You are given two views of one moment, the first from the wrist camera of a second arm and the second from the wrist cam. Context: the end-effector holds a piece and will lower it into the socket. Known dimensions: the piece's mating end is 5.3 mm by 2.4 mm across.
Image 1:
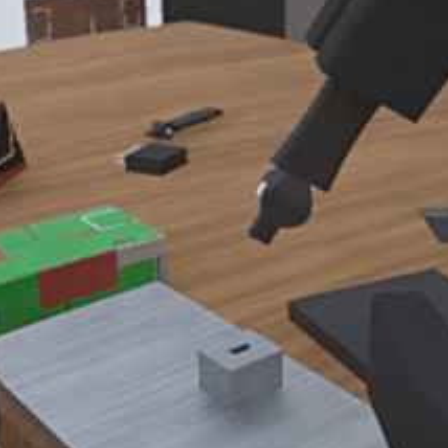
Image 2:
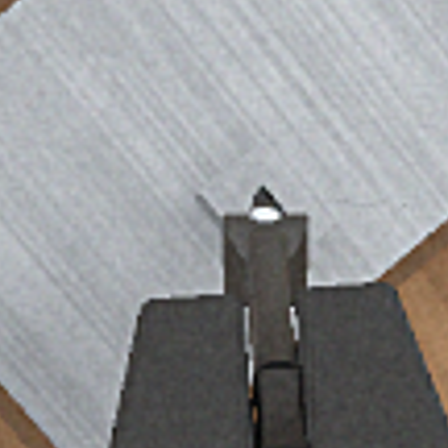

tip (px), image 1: (258, 239)
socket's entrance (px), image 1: (240, 349)
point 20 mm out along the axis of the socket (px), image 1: (239, 266)
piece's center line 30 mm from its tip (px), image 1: (337, 117)
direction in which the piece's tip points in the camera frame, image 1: [-0.47, 0.67, 0.57]
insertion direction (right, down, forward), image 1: [0.02, 0.82, 0.57]
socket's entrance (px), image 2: (269, 207)
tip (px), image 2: (262, 219)
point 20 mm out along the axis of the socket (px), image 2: (289, 191)
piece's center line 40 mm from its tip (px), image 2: (276, 400)
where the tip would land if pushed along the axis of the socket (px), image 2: (237, 237)
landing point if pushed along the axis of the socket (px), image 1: (258, 359)
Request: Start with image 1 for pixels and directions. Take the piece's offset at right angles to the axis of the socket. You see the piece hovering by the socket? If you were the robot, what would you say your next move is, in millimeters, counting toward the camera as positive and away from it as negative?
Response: -4.4 mm
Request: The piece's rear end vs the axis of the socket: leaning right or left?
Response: right
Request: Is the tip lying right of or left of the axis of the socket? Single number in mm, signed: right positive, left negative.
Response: 4.0
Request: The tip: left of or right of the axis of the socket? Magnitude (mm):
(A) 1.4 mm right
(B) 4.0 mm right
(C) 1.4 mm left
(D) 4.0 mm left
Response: B
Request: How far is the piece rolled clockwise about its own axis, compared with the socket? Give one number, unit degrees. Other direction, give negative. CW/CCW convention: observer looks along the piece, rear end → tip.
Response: 38
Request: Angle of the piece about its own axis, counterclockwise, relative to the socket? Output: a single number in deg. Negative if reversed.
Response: -38
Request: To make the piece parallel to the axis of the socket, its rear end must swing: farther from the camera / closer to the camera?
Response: farther
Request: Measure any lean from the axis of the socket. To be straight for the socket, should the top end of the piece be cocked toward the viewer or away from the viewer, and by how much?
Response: Away from the viewer, 5°
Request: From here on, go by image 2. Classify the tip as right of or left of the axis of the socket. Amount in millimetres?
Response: left, 4.3 mm
